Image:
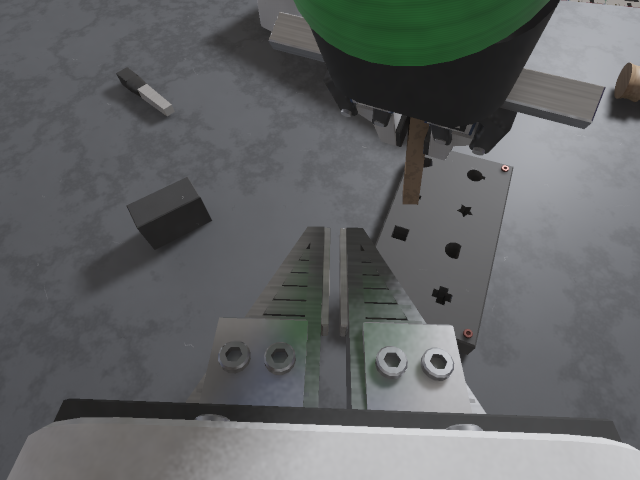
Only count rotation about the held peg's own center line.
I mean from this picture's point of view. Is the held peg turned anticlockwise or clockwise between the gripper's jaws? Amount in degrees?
anticlockwise, 18 degrees
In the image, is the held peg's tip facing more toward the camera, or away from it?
away
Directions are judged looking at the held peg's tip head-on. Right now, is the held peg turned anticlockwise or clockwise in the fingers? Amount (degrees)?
clockwise, 18 degrees
